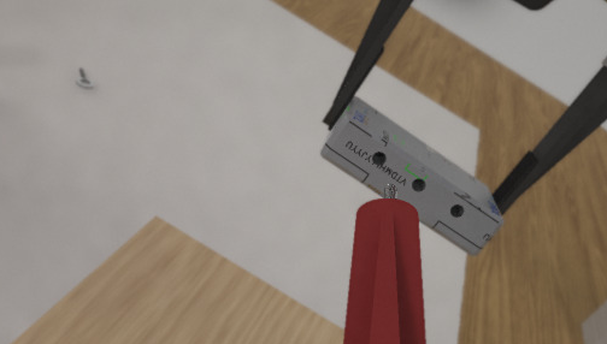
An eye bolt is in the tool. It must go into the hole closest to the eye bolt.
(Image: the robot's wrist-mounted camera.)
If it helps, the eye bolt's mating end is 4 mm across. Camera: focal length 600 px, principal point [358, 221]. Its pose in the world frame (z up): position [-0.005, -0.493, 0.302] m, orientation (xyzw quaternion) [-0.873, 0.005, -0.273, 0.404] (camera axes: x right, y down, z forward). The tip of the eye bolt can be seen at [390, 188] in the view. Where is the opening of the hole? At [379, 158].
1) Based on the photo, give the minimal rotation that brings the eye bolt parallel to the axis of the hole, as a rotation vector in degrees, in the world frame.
[-11, 4, -6]

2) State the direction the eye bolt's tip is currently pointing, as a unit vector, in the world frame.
[0.32, 0.95, -0.01]

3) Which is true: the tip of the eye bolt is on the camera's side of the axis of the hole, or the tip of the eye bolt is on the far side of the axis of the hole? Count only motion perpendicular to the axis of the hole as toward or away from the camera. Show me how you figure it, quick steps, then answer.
Tip at [390, 188], hole at [379, 158]
Gap along the axis ≈ 27.0 mm
Pushed straight in, it lands at [390, 164]
Its miss has a component of 5.4 px away from the camera
Scale that way ≈ 2.78 px/mm
Offset = 5.4 / 2.78 = 1.9 mm
Answer: far side

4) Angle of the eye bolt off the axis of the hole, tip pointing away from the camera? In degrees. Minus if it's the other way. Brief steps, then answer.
If it were straight, the eye bolt would be seen about 18° from end-on
It's seen about 31° from end-on
Its back end leans 31 - 18 = 13° away from the camera, so its tip points towards the camera
Answer: -13

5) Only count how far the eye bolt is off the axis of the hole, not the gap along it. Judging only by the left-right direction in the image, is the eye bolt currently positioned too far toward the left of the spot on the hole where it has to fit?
No

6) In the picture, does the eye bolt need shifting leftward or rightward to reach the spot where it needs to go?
It needs shifting leftward.

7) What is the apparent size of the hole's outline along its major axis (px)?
14 px

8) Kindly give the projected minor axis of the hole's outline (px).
14 px

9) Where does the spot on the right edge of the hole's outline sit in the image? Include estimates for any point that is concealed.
[386, 158]

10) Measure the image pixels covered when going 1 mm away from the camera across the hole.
2.8

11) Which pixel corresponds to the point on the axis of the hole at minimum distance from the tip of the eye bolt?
[377, 182]

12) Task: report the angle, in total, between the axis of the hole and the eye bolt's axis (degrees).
13°
